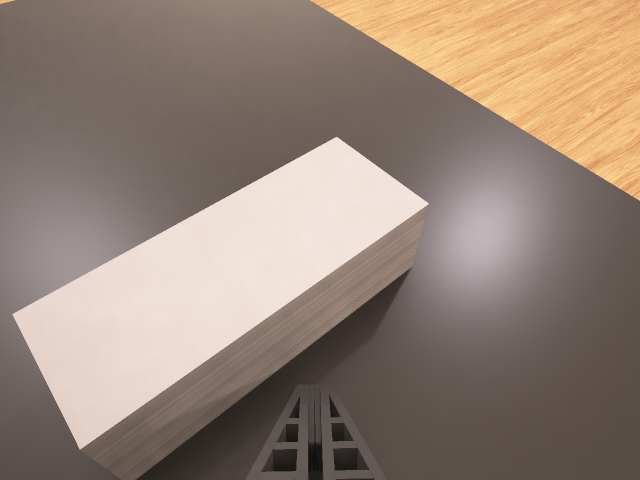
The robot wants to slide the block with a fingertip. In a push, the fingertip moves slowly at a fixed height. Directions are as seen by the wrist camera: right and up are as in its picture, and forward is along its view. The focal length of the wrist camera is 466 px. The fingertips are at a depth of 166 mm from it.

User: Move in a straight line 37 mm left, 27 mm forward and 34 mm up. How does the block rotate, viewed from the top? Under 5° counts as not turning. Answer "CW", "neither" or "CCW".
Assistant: CW

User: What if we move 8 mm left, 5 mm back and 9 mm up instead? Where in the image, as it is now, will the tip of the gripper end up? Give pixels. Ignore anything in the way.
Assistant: [290, 374]

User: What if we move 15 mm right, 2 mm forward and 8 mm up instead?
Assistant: [356, 373]
